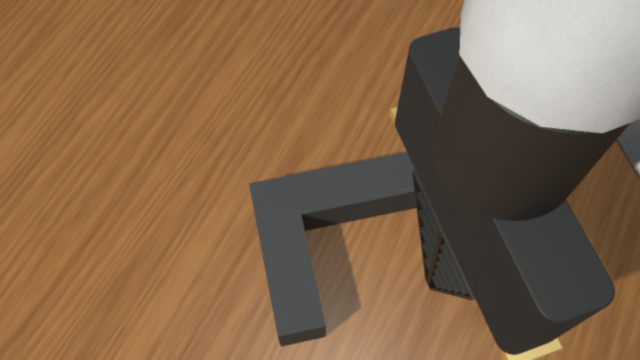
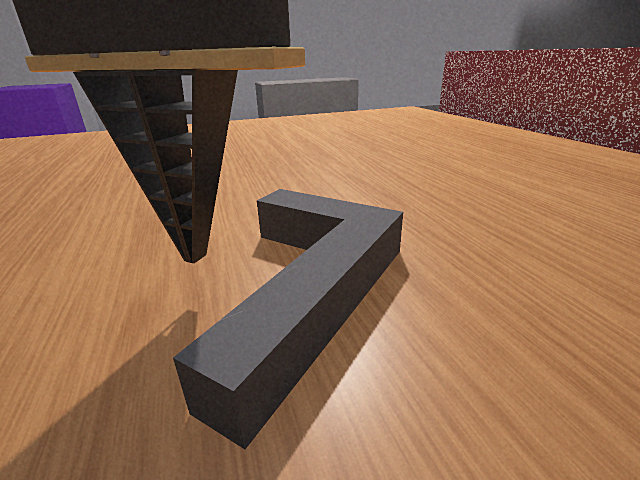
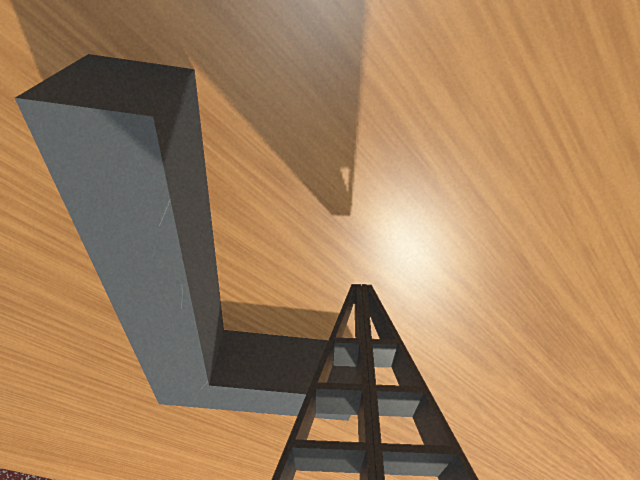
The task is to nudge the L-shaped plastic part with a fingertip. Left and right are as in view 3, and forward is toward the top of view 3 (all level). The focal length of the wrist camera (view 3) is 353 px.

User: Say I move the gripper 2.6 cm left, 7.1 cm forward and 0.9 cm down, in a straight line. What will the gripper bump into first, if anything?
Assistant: Nothing

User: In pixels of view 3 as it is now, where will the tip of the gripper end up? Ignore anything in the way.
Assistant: (250, 18)

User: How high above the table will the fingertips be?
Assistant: 1.1 cm
